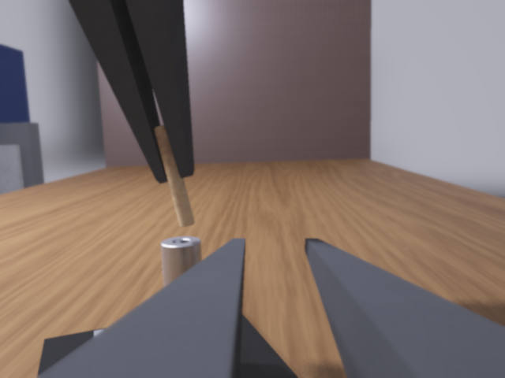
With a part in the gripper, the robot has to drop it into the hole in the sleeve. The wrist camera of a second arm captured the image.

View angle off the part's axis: 83.7°
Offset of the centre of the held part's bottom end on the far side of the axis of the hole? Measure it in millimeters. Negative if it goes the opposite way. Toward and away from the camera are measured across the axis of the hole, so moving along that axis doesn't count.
-3.3
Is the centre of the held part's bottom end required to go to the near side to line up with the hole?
No
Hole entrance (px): (181, 240)
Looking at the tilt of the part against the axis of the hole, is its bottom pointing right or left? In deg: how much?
Right, 11.3°
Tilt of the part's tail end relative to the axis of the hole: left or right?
Left
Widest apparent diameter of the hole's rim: 17 px
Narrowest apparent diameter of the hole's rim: 4 px
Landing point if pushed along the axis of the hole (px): (188, 242)
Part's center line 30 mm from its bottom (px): (167, 148)
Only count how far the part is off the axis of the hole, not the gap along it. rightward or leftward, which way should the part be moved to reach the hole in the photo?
leftward
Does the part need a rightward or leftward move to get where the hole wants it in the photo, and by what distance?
Leftward, 2.9 mm
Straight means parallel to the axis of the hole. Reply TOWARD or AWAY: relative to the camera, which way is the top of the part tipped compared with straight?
AWAY
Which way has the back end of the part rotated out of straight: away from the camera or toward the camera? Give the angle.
Away from the camera, 6.0°
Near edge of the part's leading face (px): (187, 226)
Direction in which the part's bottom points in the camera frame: [0.24, 0.97, 0.07]
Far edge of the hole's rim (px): (180, 238)
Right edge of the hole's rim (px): (189, 240)
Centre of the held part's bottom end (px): (187, 225)
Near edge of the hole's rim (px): (181, 243)
